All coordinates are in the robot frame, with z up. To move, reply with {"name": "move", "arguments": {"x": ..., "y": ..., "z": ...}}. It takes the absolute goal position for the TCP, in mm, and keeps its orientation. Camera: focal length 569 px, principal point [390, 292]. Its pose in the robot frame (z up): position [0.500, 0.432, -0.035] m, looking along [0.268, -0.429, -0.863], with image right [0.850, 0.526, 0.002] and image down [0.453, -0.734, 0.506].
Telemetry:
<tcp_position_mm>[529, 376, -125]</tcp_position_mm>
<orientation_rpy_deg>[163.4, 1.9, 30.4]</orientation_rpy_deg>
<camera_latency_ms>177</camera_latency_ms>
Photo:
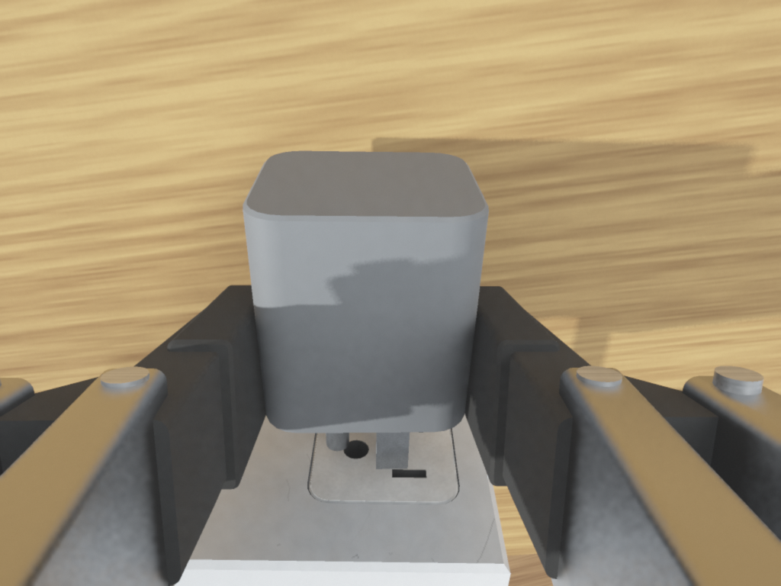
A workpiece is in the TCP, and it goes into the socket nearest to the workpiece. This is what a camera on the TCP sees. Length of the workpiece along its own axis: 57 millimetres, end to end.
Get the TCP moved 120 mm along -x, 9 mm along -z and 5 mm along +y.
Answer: {"name": "move", "arguments": {"x": 409, "y": 381, "z": -134}}
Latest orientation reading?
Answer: [163.4, 1.9, 30.4]
